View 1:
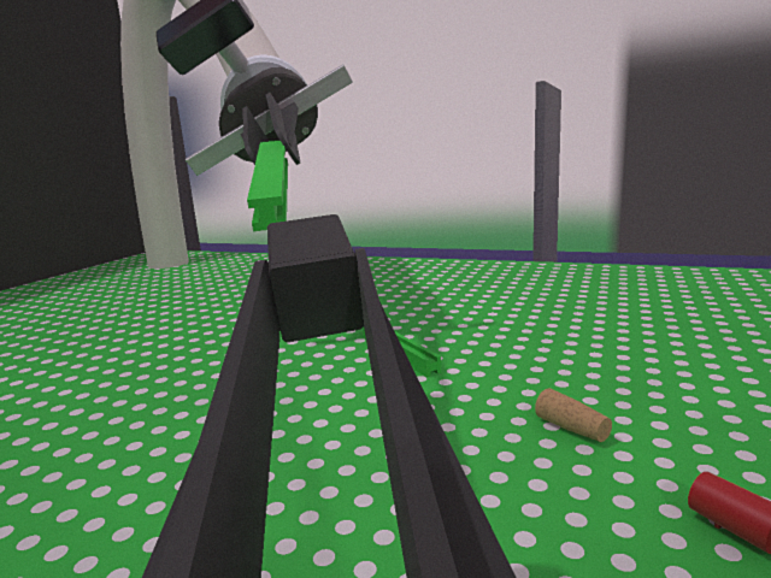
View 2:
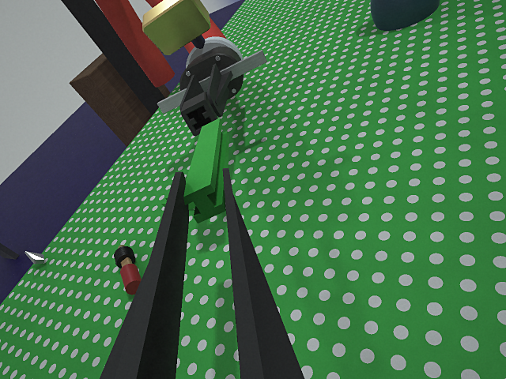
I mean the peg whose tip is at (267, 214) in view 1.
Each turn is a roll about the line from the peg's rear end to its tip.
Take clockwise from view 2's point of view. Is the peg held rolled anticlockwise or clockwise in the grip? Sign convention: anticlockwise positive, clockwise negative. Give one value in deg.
24

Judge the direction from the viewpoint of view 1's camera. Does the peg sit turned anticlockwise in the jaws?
no

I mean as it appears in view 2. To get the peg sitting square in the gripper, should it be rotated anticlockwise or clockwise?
clockwise
